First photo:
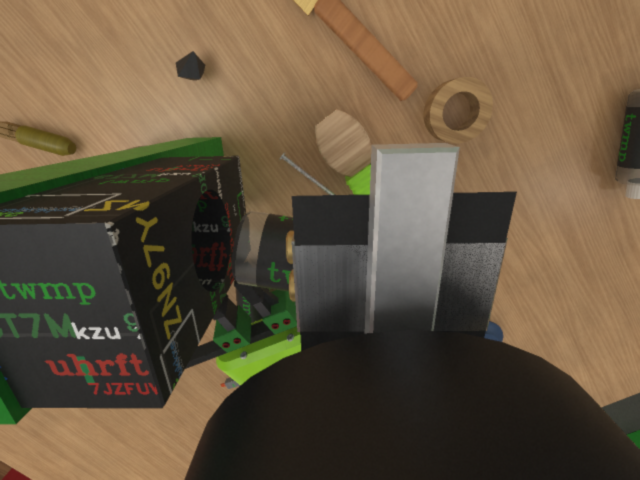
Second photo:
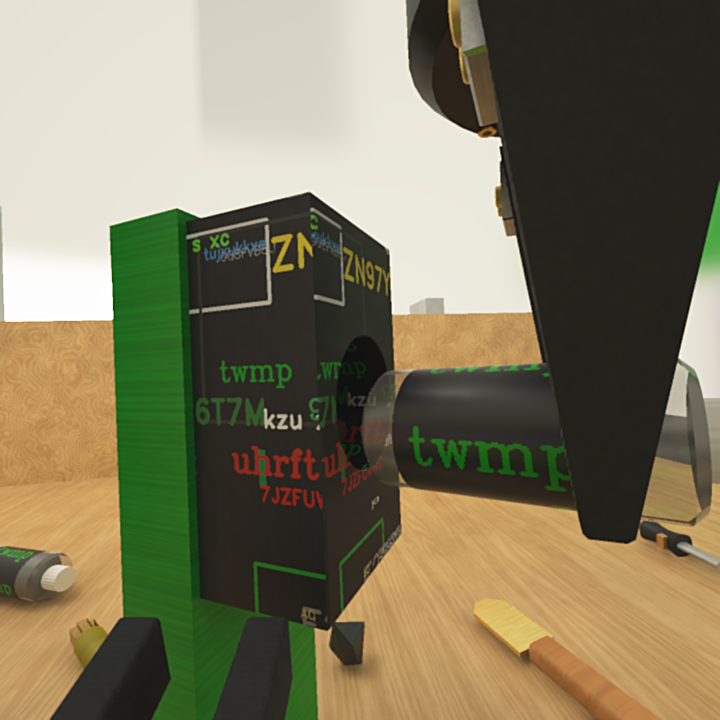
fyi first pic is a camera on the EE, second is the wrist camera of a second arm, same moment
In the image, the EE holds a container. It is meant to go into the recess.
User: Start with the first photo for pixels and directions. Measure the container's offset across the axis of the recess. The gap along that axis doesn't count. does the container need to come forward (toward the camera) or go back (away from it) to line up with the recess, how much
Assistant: forward, 7.7 mm
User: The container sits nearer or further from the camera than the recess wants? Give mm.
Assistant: Further, 7.7 mm.
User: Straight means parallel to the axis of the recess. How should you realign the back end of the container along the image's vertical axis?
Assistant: Tilt it up
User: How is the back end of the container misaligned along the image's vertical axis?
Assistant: Tilted down
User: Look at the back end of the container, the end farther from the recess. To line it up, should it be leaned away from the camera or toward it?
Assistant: Toward it
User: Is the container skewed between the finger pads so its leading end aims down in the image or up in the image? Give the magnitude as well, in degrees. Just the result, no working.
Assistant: up, 10°
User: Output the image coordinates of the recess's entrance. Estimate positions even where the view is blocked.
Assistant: [214, 240]
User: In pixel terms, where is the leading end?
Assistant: [241, 246]
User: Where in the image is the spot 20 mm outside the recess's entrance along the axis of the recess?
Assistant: [265, 239]
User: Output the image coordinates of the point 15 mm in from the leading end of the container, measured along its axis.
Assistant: [277, 252]
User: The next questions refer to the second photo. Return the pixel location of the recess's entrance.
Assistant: [367, 401]
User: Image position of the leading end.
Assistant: [388, 426]
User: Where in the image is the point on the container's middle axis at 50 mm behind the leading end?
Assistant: [602, 435]
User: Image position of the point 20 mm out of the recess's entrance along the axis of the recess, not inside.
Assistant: [434, 401]
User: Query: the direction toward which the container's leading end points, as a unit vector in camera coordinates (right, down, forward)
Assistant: [-0.84, 0.06, 0.54]
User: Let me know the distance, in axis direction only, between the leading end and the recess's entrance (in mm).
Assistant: 8.3 mm
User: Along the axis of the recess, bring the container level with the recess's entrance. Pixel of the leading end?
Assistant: [360, 425]
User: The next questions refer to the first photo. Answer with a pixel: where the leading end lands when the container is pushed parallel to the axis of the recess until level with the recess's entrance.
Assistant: [221, 246]
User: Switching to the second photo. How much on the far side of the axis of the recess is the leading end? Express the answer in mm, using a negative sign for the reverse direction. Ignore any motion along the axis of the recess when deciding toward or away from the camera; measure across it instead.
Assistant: -4.4
